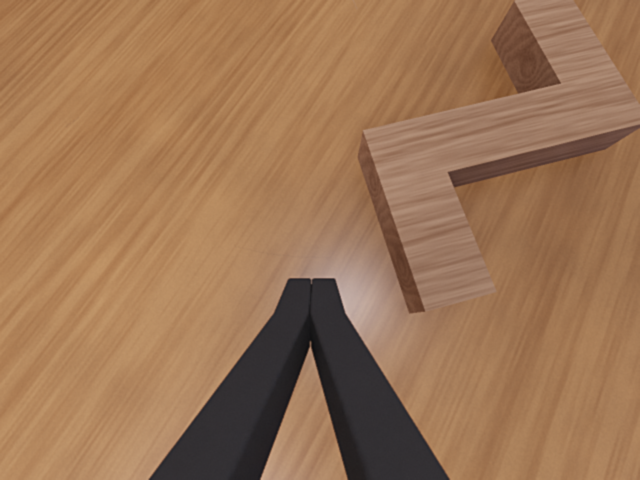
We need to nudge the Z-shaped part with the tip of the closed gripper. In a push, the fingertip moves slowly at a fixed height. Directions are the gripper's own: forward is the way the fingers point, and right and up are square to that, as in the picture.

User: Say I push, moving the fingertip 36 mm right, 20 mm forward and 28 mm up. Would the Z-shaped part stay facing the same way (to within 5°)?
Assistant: Yes.
